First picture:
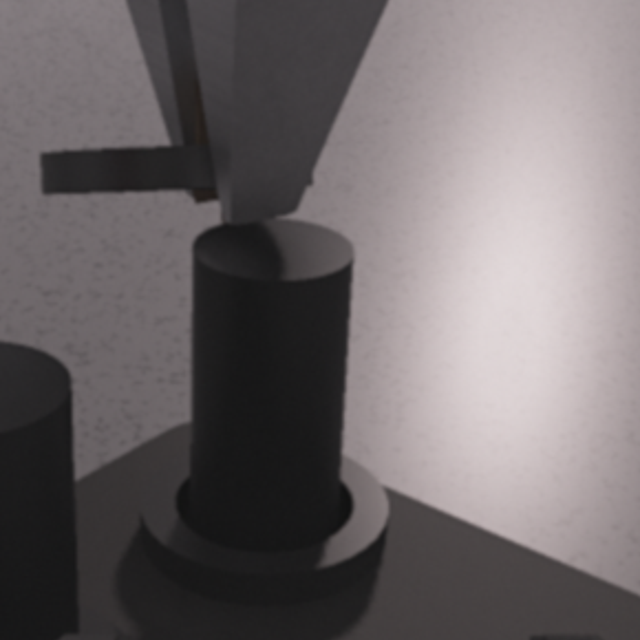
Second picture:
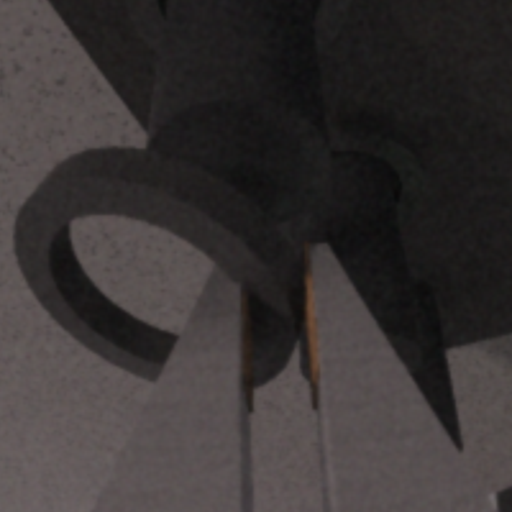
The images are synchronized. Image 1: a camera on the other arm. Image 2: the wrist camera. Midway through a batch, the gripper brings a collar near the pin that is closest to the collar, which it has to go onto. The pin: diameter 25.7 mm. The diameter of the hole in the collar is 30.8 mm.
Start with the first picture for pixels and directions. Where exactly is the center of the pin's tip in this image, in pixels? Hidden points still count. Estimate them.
(273, 247)

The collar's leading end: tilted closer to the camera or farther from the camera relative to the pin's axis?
Closer

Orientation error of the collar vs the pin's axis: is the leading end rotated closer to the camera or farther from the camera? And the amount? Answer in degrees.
20 deg closer

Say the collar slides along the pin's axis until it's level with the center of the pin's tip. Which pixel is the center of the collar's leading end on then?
(178, 234)

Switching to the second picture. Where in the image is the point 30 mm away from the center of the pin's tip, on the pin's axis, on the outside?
(239, 368)

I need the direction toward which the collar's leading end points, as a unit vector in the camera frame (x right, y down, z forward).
[0.28, -0.72, 0.63]

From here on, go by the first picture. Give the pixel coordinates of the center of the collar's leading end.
(178, 190)

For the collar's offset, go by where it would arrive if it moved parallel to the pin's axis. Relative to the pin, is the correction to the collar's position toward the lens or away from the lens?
Toward the lens

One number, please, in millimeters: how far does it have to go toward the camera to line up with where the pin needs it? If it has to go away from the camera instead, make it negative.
+4 mm

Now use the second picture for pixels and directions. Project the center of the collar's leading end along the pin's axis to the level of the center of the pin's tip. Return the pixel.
(167, 227)

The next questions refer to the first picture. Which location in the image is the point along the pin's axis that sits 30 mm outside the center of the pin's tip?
(279, 62)

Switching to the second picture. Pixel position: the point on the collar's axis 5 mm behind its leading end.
(150, 293)

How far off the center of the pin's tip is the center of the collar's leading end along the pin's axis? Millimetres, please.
8 mm

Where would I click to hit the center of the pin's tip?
(237, 171)

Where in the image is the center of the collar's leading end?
(164, 268)

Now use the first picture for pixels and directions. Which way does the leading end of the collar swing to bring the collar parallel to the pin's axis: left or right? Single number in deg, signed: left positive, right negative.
+3

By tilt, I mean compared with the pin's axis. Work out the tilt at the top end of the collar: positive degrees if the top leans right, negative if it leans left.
-3°
